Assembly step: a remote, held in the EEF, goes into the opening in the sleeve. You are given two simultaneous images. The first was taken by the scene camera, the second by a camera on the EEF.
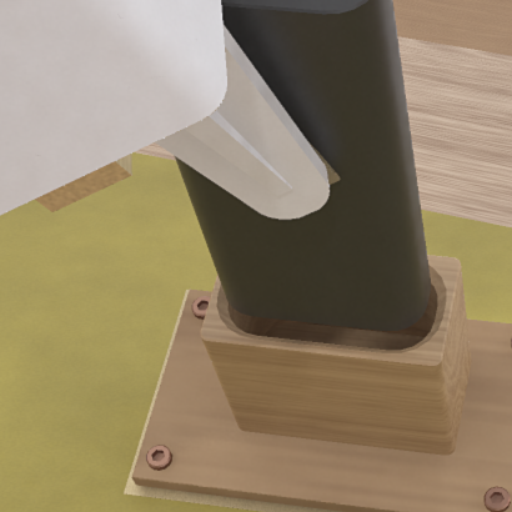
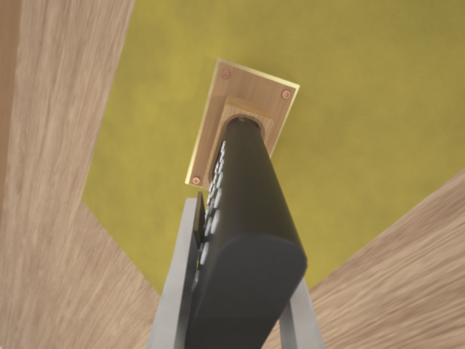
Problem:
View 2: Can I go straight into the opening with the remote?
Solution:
Yes. It's lined up and straight, so slide it straight in.
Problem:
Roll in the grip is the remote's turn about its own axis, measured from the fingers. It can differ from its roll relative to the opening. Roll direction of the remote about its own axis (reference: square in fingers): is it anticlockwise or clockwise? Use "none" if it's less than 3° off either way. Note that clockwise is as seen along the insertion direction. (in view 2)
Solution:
Clockwise
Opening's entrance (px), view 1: (331, 297)
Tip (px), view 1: (327, 287)
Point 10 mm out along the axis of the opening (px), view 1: (324, 271)
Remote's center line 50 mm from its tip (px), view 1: (289, 136)
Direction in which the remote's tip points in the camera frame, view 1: [0.06, 0.50, 0.87]
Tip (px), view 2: (235, 159)
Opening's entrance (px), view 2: (235, 157)
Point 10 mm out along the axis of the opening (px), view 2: (235, 163)
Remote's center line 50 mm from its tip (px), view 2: (236, 208)
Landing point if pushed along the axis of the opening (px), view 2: (235, 157)
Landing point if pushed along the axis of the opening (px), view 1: (330, 297)
